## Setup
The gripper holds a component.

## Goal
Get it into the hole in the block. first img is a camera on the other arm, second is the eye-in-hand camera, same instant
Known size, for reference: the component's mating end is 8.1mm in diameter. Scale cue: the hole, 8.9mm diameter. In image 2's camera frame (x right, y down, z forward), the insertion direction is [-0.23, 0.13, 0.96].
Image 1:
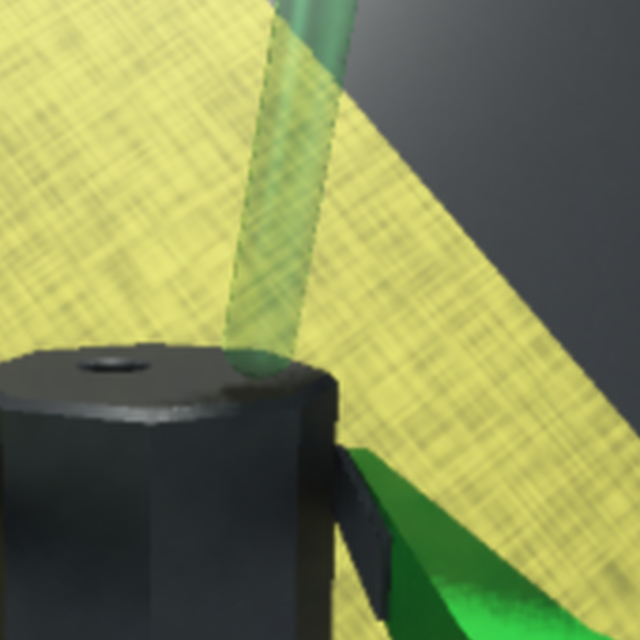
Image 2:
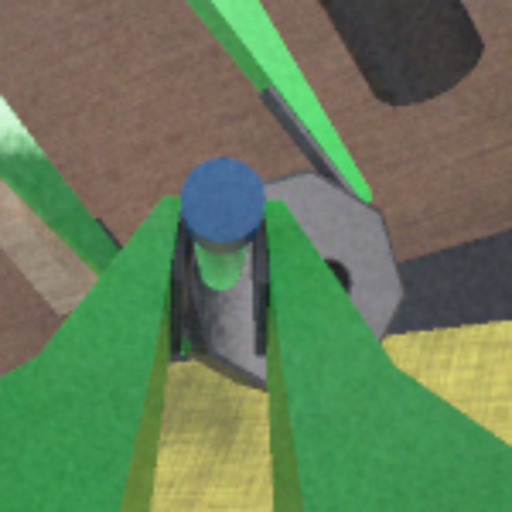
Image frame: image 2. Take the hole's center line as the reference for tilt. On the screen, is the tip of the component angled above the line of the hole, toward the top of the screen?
No
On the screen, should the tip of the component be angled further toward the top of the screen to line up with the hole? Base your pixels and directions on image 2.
Yes
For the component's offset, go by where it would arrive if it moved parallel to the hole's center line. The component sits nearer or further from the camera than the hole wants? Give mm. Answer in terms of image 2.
Nearer, 22.5 mm.
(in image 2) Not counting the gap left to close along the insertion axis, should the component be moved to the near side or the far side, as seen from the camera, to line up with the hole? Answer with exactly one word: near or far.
far
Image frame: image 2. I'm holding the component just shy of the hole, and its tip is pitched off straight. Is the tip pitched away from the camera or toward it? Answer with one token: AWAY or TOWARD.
AWAY
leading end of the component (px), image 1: x=253, y=375
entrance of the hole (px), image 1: x=113, y=365
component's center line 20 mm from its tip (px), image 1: x=282, y=203
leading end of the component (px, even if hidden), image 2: x=220, y=270
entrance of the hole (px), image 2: x=329, y=282
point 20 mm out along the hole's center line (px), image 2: x=362, y=281
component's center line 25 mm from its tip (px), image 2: x=221, y=257
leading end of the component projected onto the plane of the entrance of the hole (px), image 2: x=218, y=270
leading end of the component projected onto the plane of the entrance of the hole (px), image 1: x=253, y=390
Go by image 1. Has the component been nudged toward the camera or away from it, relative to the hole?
Toward it
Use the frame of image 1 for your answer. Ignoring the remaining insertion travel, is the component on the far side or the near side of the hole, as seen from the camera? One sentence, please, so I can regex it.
It is on the near side.
